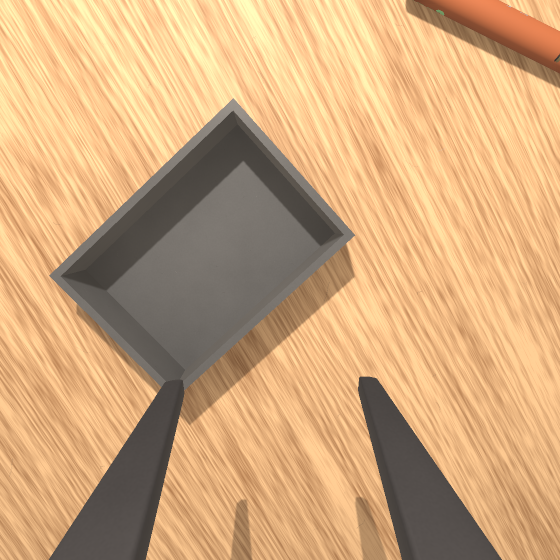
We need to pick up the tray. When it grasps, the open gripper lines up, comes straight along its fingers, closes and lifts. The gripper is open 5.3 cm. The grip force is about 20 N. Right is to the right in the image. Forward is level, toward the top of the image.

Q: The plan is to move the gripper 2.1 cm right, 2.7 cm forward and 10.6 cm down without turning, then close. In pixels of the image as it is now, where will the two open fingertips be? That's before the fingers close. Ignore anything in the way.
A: (260, 264) and (359, 262)

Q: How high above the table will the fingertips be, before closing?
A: 1.6 cm

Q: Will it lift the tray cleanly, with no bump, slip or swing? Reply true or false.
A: true
